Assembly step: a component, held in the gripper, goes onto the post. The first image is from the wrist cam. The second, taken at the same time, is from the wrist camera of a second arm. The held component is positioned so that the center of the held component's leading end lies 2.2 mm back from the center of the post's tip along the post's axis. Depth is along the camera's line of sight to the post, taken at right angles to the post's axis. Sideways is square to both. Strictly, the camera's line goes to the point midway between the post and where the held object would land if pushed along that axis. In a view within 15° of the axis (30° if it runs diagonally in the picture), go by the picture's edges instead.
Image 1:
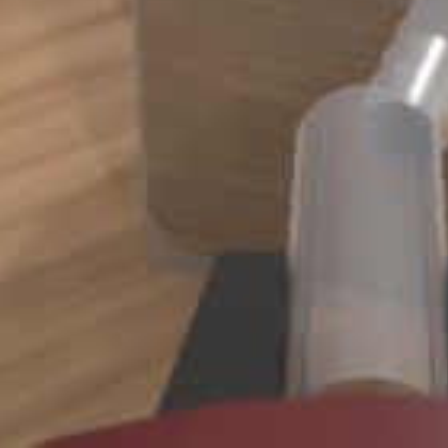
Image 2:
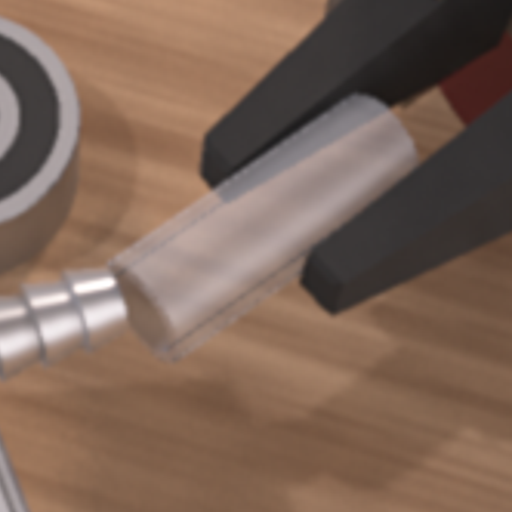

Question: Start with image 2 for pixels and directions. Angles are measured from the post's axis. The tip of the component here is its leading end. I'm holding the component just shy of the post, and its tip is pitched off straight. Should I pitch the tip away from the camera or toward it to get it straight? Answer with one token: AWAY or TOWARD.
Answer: AWAY
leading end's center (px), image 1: [367, 144]
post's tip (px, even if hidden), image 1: [400, 136]
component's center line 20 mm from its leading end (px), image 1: [367, 288]
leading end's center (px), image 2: [140, 313]
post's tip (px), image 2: [115, 300]
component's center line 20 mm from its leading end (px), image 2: [270, 223]
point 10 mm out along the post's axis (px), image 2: [193, 274]
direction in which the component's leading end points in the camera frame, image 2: [-0.80, 0.58, -0.17]
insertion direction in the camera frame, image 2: [-0.94, 0.32, -0.09]
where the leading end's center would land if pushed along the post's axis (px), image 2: [123, 319]
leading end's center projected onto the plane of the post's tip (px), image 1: [374, 131]
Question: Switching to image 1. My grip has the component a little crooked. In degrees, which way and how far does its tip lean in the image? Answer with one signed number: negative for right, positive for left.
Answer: 16°
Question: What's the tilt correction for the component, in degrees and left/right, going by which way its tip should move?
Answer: 16° right
